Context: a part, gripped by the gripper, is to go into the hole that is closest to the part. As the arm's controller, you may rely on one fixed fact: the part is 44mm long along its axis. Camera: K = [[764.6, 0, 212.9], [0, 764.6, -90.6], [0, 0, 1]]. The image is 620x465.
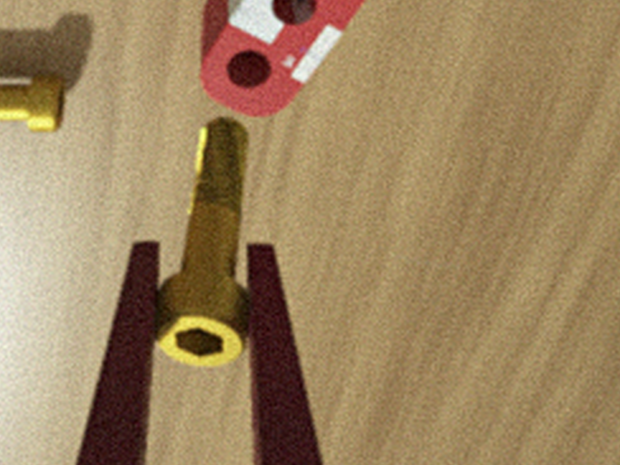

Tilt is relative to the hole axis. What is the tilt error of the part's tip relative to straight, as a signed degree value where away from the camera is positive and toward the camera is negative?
-9°
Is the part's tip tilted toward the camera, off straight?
Yes.
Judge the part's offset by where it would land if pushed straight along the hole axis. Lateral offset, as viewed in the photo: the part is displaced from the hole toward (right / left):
Left
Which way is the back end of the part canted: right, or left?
It's canted left.
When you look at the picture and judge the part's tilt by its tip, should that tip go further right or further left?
The tip should go further left.
